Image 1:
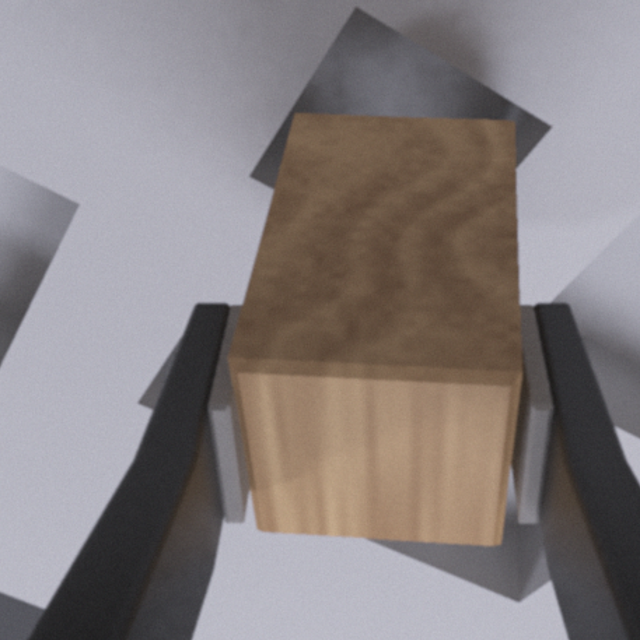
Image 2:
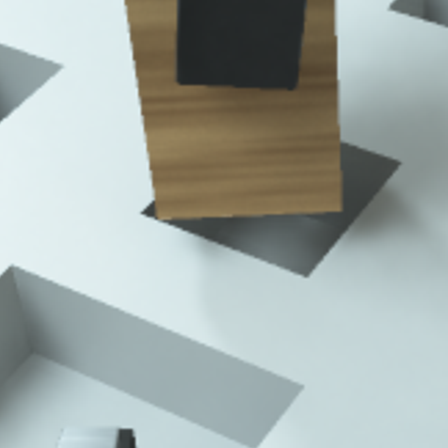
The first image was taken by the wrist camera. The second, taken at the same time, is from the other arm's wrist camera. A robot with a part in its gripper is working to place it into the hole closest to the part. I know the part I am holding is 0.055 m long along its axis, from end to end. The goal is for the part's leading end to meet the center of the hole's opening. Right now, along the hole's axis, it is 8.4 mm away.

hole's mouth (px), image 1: [395, 152]
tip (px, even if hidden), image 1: [404, 201]
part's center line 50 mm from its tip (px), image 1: [378, 437]
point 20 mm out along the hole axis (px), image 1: [386, 225]
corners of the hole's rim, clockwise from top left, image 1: [355, 6], [553, 126], [428, 271], [248, 176]
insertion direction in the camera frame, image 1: [0.07, -0.68, 0.72]
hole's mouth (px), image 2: [273, 187]
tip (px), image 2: [250, 161]
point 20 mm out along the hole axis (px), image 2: [267, 104]
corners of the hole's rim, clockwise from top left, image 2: [243, 107], [402, 162], [307, 278], [139, 213]
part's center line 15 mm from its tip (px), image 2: [244, 96]
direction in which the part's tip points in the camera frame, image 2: [0.03, 0.70, 0.71]
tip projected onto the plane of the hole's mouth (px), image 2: [253, 195]
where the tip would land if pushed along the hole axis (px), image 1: [407, 172]
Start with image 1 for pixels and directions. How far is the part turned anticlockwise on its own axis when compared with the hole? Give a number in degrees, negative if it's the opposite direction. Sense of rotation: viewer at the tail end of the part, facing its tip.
32
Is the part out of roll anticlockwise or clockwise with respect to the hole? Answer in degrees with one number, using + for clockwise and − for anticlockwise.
-32
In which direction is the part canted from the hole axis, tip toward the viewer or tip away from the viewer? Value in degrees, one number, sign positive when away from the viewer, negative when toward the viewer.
0
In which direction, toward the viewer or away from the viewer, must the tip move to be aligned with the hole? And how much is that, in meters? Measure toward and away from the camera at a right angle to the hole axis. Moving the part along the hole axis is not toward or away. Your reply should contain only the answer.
toward, 0.0036 m
